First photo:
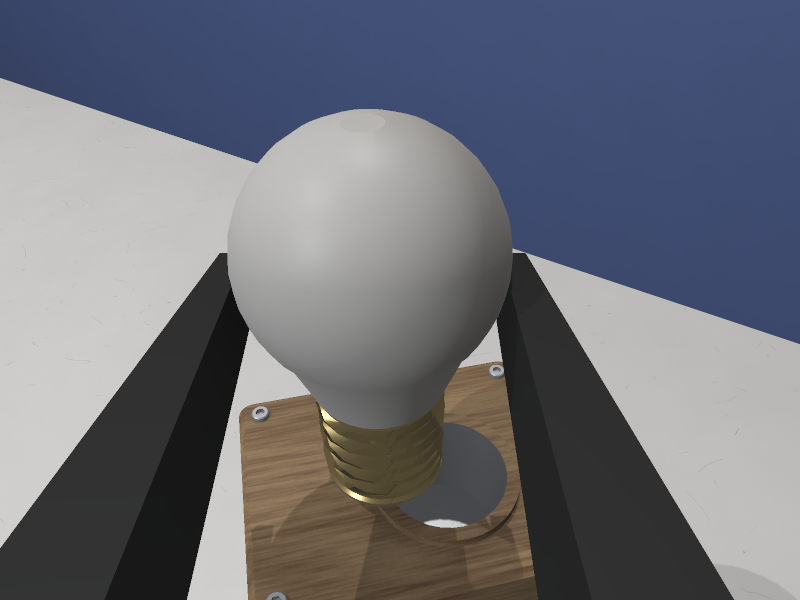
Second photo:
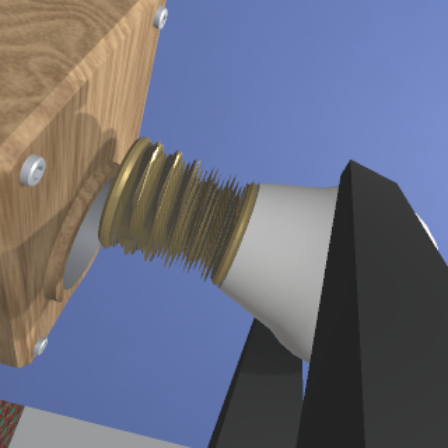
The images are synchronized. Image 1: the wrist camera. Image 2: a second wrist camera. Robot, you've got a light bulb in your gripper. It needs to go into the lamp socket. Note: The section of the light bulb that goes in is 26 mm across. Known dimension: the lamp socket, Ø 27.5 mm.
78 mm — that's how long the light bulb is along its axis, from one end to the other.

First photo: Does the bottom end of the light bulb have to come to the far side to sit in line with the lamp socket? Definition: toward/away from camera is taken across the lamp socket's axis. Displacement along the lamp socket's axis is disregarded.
No
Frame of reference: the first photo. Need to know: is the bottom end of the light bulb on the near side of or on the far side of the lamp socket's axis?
Far side
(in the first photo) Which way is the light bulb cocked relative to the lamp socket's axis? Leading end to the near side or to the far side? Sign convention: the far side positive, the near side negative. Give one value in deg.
-1
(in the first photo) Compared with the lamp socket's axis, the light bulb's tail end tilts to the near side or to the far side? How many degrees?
1° to the far side
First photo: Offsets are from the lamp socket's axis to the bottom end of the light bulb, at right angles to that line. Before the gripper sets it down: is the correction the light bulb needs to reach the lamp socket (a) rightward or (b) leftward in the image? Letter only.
a
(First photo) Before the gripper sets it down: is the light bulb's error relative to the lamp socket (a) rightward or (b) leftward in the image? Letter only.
b
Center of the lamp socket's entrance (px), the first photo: (445, 470)
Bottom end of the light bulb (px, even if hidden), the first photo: (384, 457)
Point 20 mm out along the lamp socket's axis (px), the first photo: (449, 412)
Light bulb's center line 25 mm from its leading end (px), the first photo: (379, 379)
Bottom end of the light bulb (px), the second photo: (121, 190)
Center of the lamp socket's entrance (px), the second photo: (92, 233)
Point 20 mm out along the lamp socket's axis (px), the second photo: (180, 266)
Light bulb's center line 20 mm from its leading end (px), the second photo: (213, 225)
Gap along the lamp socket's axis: 3.2 mm
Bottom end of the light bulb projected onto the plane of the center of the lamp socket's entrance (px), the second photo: (106, 183)
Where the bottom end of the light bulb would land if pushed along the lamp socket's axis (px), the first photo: (384, 466)
